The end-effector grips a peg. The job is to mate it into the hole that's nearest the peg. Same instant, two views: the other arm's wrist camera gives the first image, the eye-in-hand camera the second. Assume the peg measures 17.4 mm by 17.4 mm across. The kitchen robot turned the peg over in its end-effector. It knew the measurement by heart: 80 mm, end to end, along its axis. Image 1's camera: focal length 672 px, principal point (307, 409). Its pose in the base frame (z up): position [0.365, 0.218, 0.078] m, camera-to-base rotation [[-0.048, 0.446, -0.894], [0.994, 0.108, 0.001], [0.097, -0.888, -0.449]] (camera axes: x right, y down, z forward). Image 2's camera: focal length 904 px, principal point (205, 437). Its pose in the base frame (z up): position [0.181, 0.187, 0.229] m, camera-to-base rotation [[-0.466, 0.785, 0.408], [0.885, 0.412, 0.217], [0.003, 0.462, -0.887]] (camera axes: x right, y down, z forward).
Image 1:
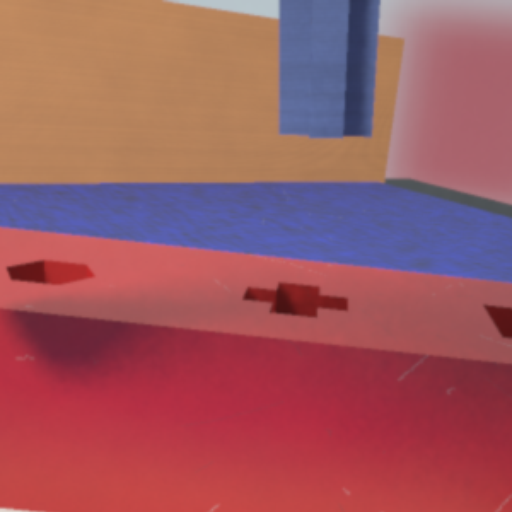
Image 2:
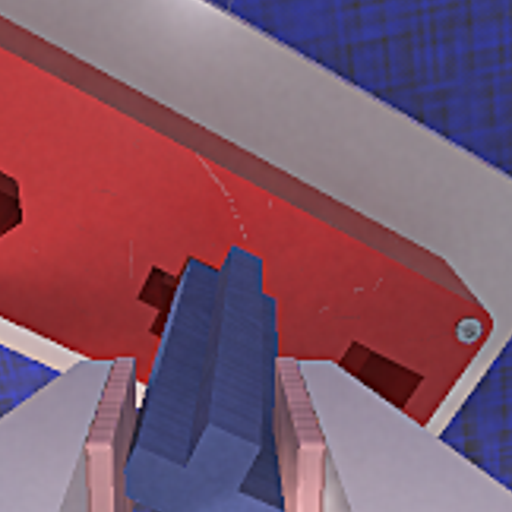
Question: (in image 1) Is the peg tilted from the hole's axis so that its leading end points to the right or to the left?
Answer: right

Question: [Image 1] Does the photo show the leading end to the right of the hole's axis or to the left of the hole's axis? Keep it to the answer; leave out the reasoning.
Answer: right

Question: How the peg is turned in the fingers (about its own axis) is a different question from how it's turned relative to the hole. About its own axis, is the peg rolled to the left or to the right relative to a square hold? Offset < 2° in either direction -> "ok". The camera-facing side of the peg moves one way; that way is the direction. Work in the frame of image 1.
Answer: left

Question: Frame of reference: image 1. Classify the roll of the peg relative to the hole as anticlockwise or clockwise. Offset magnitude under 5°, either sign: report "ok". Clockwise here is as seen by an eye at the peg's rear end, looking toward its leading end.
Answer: ok

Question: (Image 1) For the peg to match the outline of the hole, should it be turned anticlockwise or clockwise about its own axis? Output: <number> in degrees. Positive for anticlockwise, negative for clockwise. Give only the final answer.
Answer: -3

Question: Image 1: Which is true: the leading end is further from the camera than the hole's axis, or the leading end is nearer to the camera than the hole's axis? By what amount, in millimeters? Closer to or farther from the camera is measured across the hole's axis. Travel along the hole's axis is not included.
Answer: 14.0 mm further

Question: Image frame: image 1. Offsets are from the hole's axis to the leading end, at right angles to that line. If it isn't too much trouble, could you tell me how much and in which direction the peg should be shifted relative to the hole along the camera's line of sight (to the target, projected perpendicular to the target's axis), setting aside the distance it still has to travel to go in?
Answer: 14.0 mm toward the camera
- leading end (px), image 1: (324, 134)
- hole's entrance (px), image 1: (296, 298)
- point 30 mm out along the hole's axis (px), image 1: (312, 129)
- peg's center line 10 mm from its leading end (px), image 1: (326, 76)
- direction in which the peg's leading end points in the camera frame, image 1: [-0.02, 0.90, 0.44]
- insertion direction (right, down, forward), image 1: [-0.10, 0.89, 0.45]
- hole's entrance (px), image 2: (185, 302)
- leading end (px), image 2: (226, 293)
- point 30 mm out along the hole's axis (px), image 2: (182, 354)
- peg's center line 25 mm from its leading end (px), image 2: (221, 336)
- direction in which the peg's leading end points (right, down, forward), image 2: [0.06, -0.42, 0.90]
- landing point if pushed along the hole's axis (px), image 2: (223, 251)
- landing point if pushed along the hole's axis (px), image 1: (310, 279)
